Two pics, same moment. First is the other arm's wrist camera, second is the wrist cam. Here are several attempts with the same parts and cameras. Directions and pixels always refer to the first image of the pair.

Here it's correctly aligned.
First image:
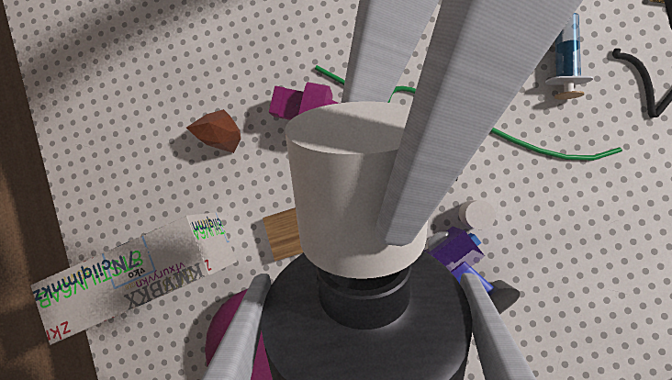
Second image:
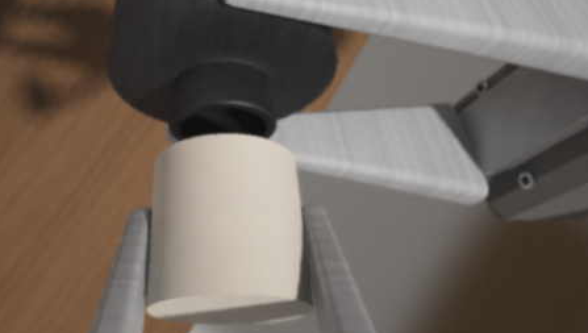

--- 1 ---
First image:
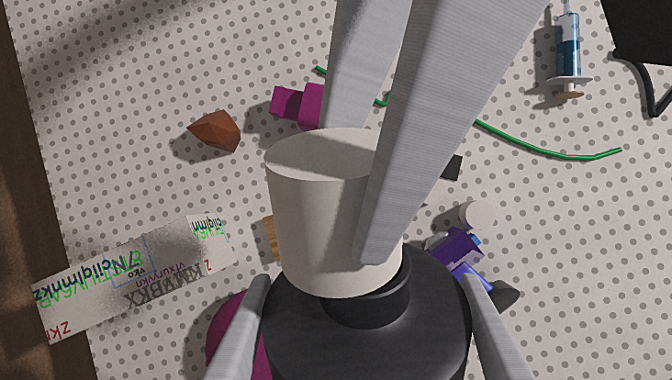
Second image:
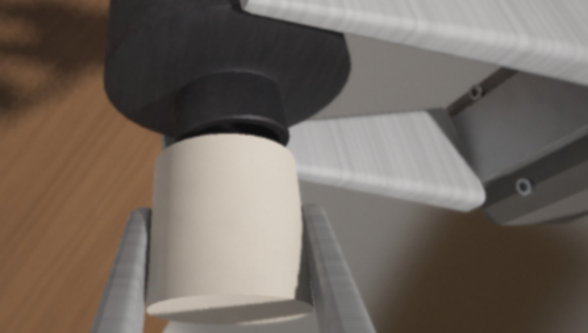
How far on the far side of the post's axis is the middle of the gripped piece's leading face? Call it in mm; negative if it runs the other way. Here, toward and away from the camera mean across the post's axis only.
0
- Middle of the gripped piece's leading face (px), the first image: [341, 253]
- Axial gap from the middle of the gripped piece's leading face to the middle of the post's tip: 2 mm

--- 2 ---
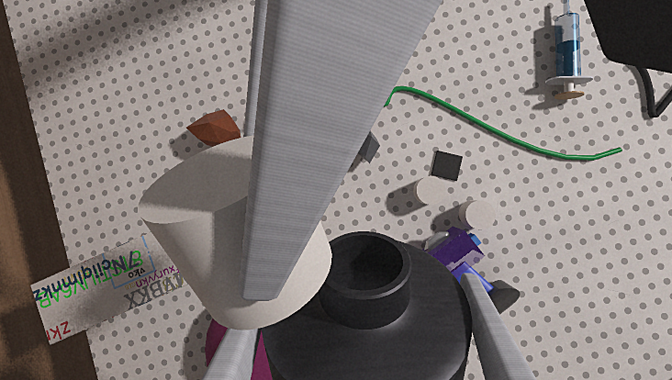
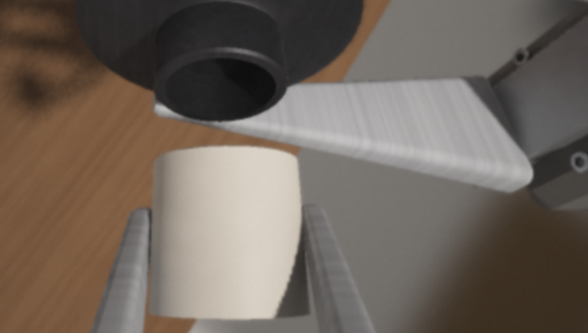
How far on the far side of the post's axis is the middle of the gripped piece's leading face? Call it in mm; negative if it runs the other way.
-3
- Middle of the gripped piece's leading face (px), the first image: [270, 271]
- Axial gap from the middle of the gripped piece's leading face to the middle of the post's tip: 3 mm

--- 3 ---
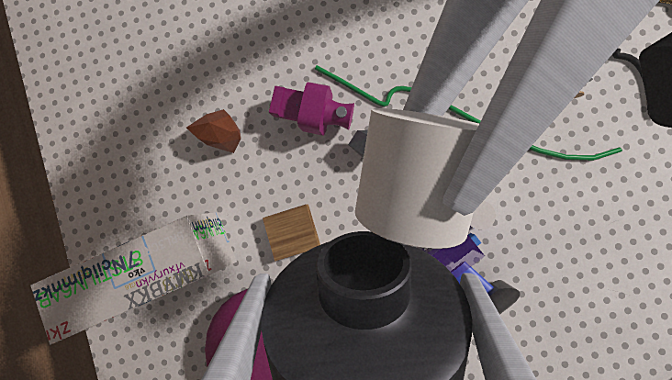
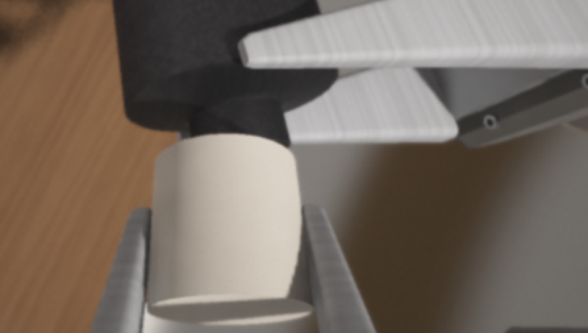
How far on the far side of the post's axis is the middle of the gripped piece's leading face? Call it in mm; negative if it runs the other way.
10
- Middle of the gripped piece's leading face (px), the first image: [409, 221]
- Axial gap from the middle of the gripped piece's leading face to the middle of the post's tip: 4 mm

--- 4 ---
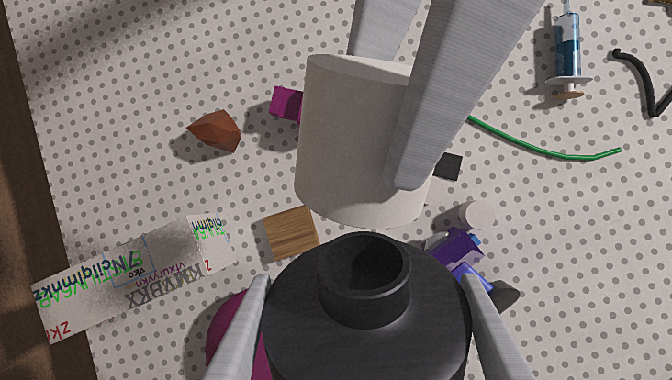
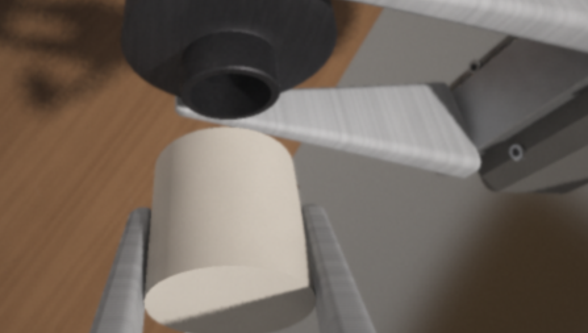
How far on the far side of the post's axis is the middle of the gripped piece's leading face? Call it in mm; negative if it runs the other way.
2
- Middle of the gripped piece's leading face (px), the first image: [358, 191]
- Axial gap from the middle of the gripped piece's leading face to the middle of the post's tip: 17 mm
